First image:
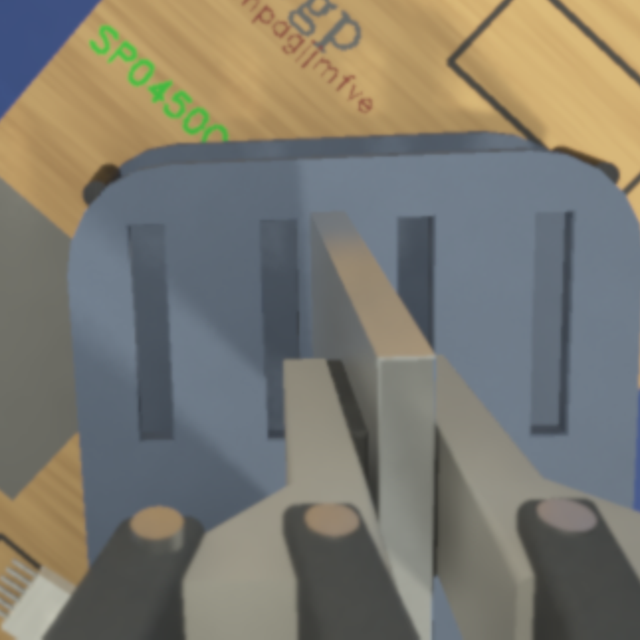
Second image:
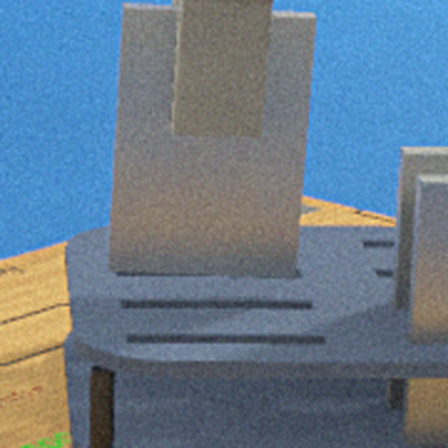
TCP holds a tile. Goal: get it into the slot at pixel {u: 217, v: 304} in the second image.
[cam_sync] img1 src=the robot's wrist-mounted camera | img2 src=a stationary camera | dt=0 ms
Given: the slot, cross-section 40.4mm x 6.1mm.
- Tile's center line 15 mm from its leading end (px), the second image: (205, 204)
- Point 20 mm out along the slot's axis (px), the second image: (220, 212)
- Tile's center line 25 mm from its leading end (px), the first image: (354, 394)
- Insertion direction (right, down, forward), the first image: [0.06, -0.17, 0.98]
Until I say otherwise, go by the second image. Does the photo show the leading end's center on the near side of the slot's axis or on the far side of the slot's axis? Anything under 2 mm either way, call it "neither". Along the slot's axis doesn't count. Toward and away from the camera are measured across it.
Far side
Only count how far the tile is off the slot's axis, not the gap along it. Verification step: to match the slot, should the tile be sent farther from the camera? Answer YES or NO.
NO
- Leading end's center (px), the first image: (328, 324)
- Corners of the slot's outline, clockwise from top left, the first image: (261, 222), (296, 221), (301, 438), (268, 439)
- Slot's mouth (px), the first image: (282, 332)
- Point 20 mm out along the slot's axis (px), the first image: (292, 380)
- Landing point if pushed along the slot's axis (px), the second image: (200, 293)
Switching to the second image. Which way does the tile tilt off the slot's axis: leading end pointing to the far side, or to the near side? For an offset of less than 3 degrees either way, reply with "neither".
neither
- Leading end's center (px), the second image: (200, 272)
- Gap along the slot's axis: 5 mm
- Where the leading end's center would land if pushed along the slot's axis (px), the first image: (325, 315)
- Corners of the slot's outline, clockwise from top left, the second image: (121, 299), (310, 300), (314, 308), (122, 307)
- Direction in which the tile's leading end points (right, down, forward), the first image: [0.05, -0.21, 0.98]
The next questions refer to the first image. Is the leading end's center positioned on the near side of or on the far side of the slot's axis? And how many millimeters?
1 mm to the near side
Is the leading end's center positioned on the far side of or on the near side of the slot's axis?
Near side
